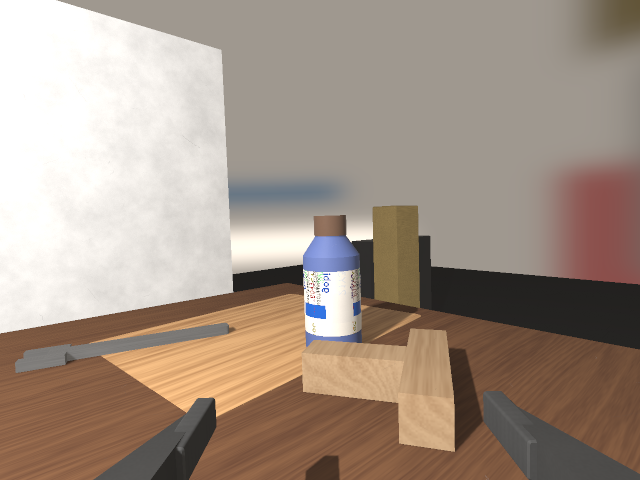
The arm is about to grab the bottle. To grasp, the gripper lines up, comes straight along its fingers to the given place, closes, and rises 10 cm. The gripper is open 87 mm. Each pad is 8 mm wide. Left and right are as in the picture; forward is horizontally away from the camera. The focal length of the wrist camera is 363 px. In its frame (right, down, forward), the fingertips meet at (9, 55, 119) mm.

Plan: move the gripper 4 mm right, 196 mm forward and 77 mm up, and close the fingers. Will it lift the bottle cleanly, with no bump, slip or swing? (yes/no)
no

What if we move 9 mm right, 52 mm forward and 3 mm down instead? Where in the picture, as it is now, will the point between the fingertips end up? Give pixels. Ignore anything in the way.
(358, 356)

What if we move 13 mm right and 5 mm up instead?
(387, 394)

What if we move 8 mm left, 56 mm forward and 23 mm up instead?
(320, 300)

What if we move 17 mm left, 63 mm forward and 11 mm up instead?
(303, 322)
